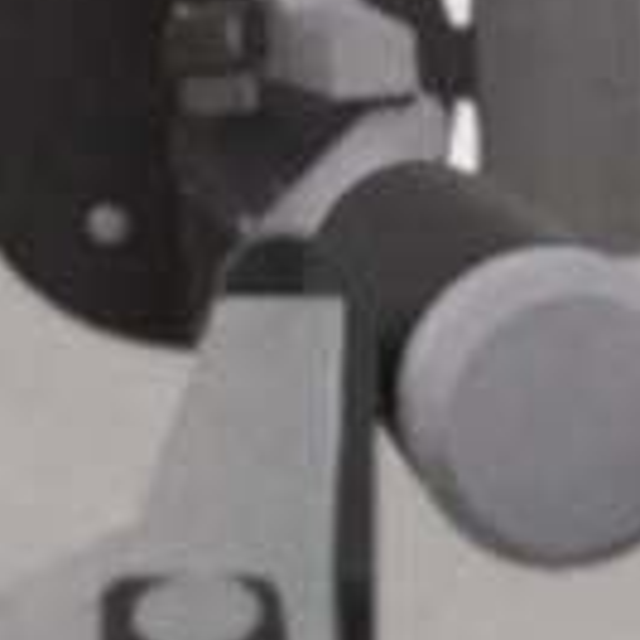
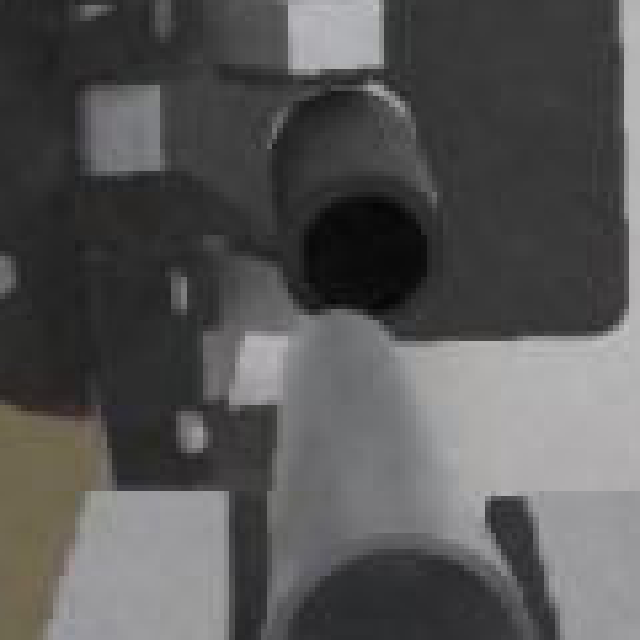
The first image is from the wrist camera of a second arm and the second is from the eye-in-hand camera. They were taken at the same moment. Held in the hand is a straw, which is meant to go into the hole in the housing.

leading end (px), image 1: [286, 300]
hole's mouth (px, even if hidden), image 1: [419, 276]
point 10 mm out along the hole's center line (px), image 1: [390, 248]
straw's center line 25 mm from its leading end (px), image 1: [326, 244]
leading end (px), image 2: [340, 369]
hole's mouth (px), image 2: [364, 256]
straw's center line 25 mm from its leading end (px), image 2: [346, 400]
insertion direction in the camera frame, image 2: [0.02, -0.31, 0.95]
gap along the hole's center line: 7.3 mm
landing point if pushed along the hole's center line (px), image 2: [335, 340]
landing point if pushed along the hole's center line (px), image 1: [302, 323]
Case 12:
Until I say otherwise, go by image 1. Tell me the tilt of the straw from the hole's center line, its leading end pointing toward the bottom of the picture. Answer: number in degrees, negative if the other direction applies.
-1
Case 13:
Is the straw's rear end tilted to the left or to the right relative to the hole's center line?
right
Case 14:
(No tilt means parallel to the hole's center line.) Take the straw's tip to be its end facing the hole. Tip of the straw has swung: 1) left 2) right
1
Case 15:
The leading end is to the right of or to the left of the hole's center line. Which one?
left
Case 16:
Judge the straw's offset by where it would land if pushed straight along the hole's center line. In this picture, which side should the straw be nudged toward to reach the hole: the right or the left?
It should be nudged toward the right.
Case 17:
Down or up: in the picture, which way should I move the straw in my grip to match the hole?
up
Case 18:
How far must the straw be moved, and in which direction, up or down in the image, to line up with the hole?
2.7 mm up
